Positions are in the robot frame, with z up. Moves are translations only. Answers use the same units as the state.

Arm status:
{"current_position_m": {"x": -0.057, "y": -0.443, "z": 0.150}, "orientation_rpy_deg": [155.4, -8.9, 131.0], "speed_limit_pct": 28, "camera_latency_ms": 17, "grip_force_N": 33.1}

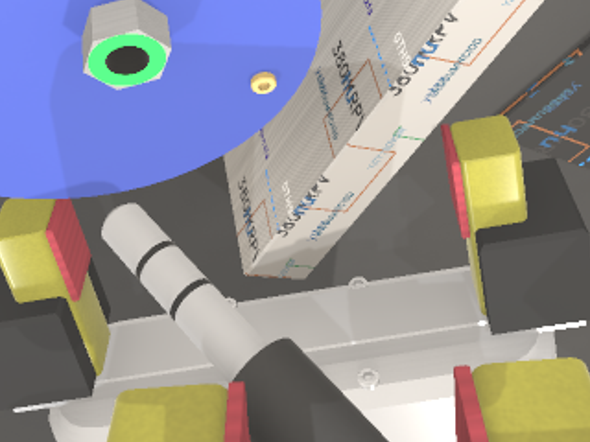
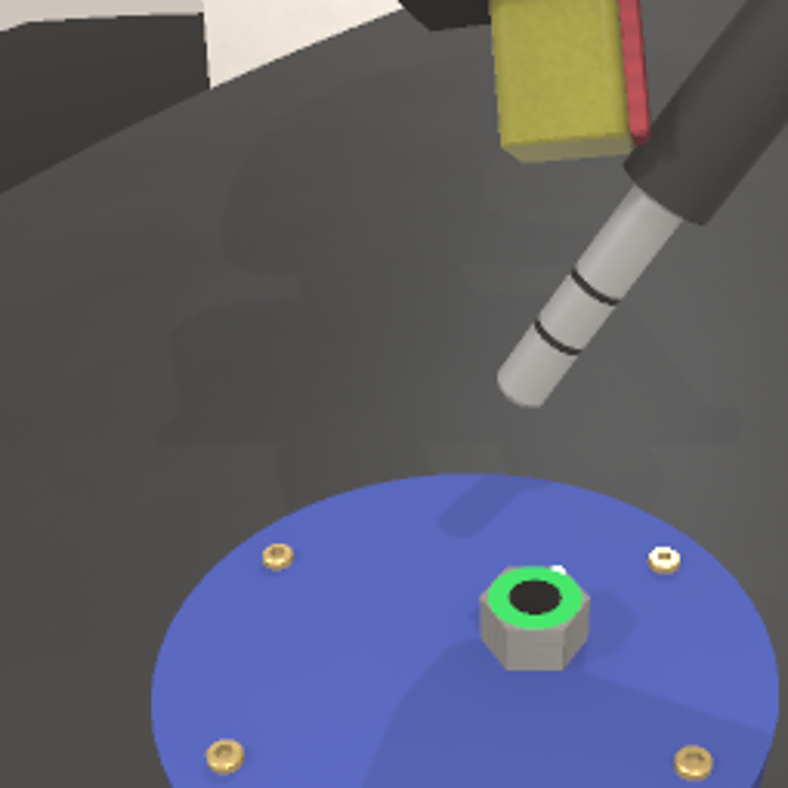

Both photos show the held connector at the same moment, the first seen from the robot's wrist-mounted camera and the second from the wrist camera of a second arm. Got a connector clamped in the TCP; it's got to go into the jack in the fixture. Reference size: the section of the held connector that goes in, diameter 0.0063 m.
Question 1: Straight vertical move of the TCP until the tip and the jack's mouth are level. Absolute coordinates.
{"x": -0.057, "y": -0.443, "z": 0.120}
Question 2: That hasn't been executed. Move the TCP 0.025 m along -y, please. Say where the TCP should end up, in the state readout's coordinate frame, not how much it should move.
{"x": -0.057, "y": -0.468, "z": 0.150}
